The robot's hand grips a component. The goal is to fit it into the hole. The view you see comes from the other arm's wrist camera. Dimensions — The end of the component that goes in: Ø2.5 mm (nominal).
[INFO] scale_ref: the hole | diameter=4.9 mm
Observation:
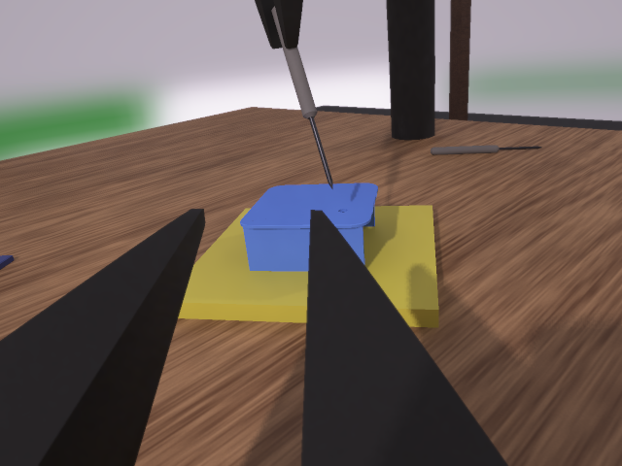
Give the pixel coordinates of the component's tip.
[332, 189]

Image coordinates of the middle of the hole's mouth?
[342, 210]

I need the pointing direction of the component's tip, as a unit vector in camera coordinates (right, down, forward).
[0.28, 0.95, -0.12]

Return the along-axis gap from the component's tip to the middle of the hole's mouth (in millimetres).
15.3 mm

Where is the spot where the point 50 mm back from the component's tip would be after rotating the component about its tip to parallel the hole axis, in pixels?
[324, 86]

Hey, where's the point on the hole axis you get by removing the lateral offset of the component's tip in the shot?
[341, 182]

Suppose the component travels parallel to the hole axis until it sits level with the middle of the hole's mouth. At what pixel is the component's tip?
[334, 217]

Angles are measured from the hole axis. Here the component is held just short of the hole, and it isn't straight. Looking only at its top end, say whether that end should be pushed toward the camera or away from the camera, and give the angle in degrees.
Toward the camera, 29°

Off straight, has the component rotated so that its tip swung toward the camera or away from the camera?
Toward the camera

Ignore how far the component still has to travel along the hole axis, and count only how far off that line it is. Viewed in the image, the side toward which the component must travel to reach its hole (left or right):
Right

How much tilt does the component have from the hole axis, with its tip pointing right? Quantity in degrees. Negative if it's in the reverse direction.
12

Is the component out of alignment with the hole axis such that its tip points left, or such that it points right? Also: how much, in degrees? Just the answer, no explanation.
right, 12 deg

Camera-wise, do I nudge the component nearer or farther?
farther

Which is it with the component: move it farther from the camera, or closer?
Move it farther from the camera, 10.0 mm.

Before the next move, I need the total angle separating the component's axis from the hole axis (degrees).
31 deg
